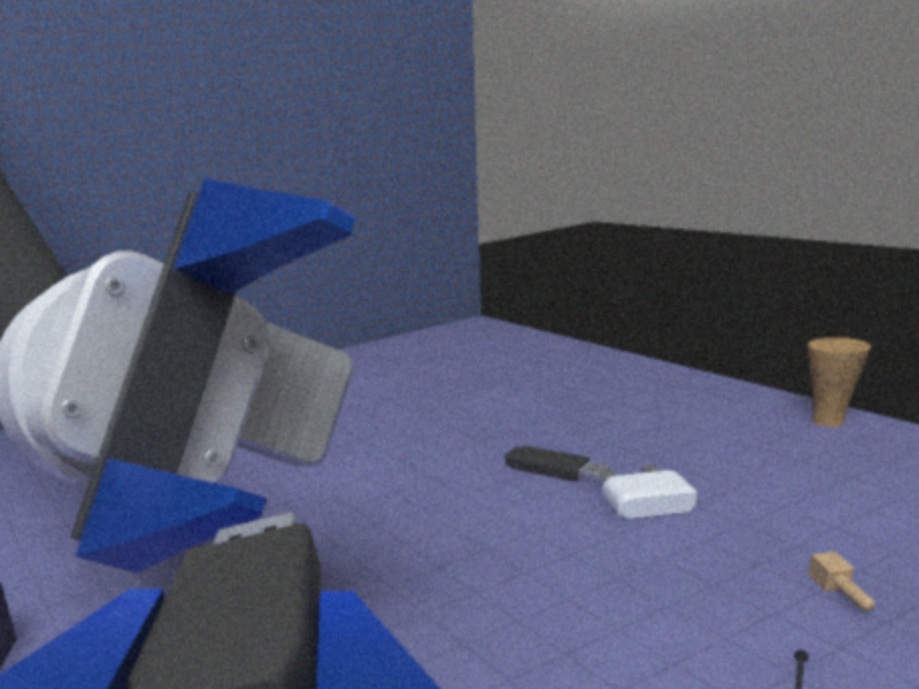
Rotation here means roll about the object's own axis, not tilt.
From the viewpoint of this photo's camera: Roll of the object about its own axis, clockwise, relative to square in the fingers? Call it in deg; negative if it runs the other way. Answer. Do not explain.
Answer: -15
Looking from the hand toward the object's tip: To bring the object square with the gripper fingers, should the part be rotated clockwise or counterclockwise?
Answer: Clockwise
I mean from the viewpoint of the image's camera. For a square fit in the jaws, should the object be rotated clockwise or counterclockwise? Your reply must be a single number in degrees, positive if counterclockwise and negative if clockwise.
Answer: -15
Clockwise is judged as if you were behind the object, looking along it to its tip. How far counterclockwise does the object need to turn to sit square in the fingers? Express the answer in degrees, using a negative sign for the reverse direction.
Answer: -15
